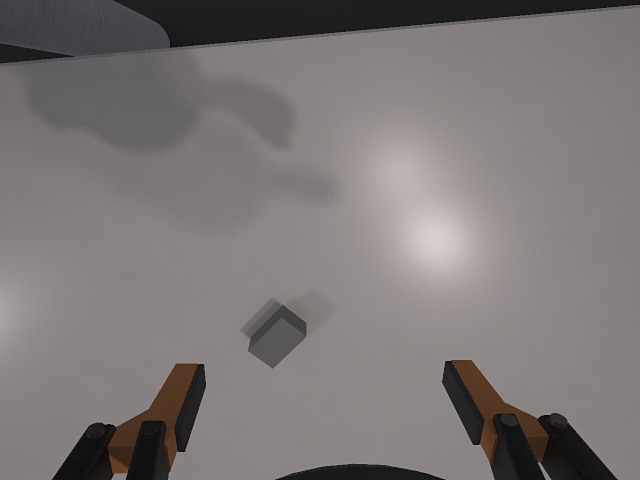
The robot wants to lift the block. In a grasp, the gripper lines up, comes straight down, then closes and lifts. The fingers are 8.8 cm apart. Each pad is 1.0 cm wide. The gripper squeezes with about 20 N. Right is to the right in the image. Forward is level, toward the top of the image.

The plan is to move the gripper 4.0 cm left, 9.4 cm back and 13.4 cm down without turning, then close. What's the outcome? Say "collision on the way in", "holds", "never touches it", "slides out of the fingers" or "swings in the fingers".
never touches it
